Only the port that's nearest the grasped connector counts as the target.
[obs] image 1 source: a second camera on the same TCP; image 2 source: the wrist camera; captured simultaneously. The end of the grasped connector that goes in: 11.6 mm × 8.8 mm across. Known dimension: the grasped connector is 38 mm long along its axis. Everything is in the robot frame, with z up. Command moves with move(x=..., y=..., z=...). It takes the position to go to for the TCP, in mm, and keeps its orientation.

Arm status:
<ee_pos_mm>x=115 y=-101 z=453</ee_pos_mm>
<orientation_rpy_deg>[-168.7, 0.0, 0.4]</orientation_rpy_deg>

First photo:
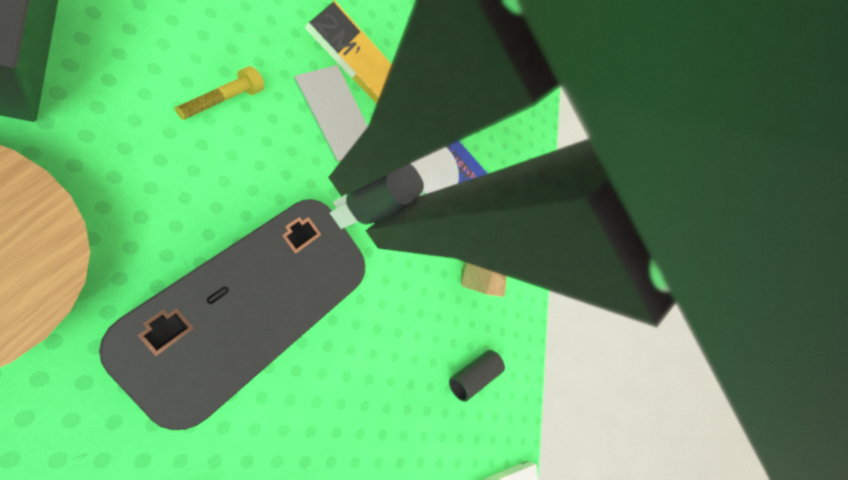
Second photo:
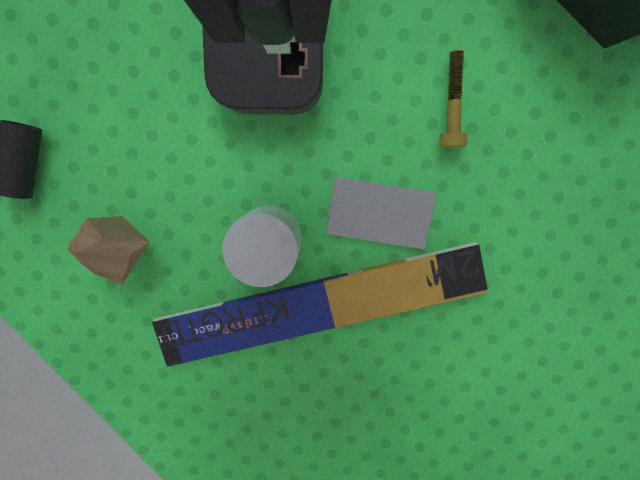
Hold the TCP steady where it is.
move(x=115, y=-101, z=453)
